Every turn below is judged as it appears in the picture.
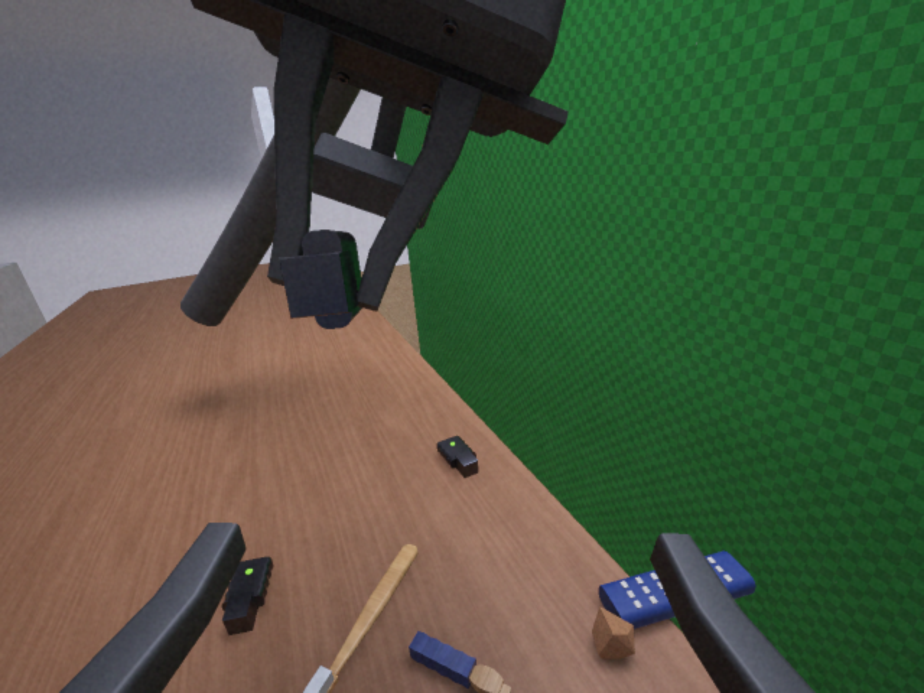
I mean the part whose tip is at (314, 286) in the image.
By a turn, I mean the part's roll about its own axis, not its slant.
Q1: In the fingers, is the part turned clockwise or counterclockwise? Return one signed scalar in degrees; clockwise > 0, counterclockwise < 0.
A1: -23
